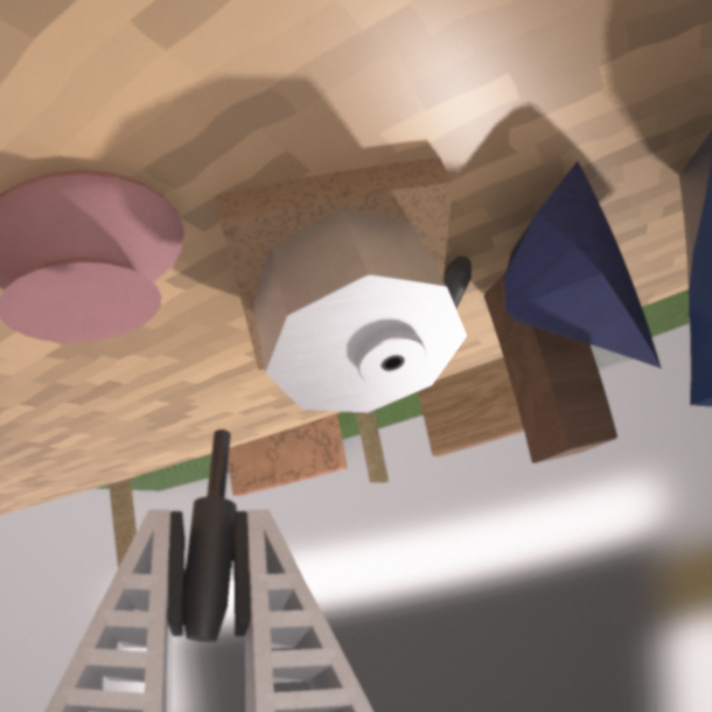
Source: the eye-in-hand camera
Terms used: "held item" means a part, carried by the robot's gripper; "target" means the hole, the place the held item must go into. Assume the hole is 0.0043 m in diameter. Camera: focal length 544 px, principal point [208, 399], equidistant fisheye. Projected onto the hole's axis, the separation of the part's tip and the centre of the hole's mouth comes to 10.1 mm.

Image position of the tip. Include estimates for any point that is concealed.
[222, 431]
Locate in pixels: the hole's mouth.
[393, 363]
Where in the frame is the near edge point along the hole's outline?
[392, 357]
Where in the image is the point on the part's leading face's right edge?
[228, 431]
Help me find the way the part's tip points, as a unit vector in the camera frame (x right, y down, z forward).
[0.10, -0.82, 0.57]
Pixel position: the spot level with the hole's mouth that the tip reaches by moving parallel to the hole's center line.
[219, 396]
